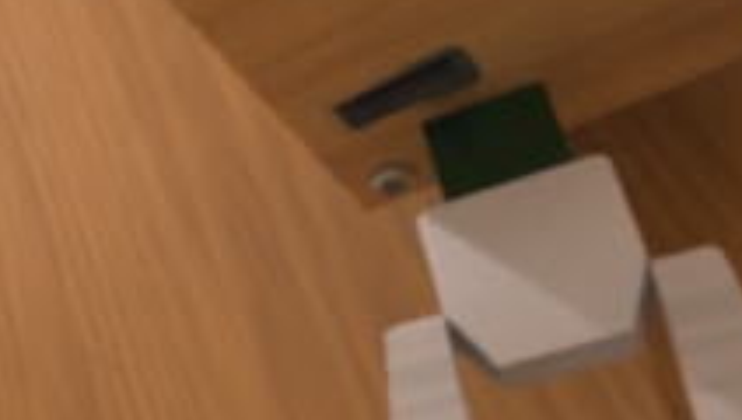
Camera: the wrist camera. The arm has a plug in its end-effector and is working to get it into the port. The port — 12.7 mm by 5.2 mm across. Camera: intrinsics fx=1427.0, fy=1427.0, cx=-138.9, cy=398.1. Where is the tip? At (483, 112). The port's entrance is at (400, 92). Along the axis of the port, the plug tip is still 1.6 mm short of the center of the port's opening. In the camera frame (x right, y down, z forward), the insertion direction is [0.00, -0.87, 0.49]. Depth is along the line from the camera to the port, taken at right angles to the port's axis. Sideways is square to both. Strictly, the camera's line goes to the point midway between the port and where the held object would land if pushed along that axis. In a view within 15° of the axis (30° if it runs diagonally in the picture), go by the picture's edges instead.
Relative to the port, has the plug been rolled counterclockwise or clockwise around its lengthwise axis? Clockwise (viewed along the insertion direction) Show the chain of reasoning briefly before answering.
Across its tip, its midline runs from (424, 133) to (545, 91)
Matched to the port, that would run from (427, 139) to (543, 84)
So it's rolled about 11° clockwise
Final answer: Clockwise

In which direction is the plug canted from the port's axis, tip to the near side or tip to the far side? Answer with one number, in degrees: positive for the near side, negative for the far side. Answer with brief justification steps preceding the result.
Tip at (483, 112)
30 mm back along its center line: (565, 354)
If it were straight, that would be at (551, 362)
The difference has a component of 5.0 px to the near side
At about 5.05 px/mm, that's 5.0 / 5.05 = 1.0 mm
Its back end leans asin(1.0 / 30) = 2° that way, so its tip points to the far side
Final answer: -2

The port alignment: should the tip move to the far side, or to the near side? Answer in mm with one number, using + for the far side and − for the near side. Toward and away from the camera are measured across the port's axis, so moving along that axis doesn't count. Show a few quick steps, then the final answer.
Tip at (483, 112), port at (400, 92)
Gap along the axis ≈ 1.6 mm
Pushed straight in, it lands at (480, 100)
Its miss has a component of 30.5 px to the far side
Scale that way ≈ 5.98 px/mm
Offset = 30.5 / 5.98 = 5.1 mm
Final answer: -5.1

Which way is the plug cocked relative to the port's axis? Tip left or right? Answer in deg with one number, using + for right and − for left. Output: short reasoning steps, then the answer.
Tip at (483, 112)
30 mm back along its center line: (565, 354)
If it were straight, that would be at (551, 362)
The difference has a component of 15.1 px right
At about 12.02 px/mm, that's 15.1 / 12.02 = 1.3 mm
Its back end leans asin(1.3 / 30) = 2° that way, so its tip points left
Final answer: -2
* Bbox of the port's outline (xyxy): [330, 50, 471, 131]
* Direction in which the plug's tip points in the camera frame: [-0.02, -0.85, 0.53]
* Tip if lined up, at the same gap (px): (403, 104)
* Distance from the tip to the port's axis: 8.8 mm
